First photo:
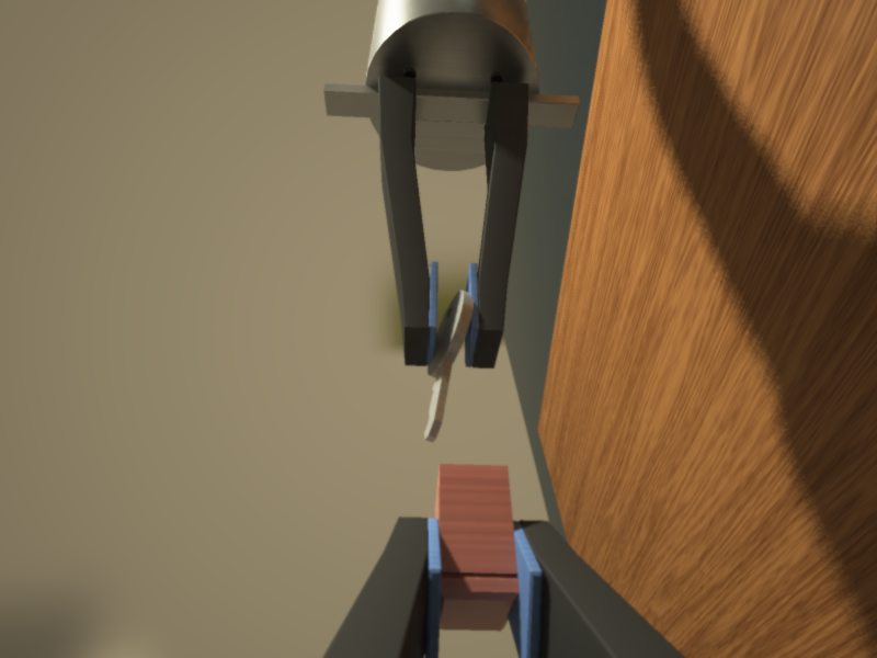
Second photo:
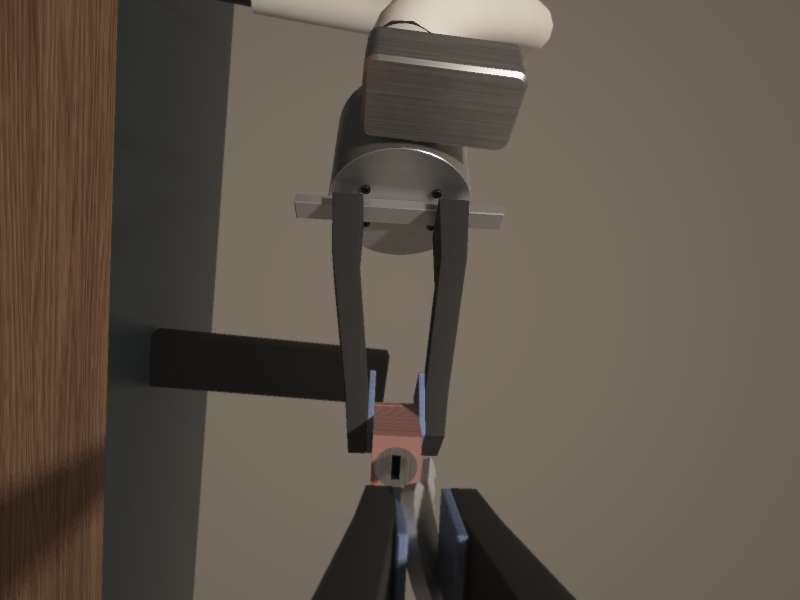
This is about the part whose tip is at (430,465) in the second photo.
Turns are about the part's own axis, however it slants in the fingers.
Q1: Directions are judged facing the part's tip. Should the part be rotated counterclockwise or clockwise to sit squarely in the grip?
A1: counterclockwise

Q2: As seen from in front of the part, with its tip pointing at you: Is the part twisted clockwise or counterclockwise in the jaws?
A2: clockwise

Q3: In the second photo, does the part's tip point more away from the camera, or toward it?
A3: away
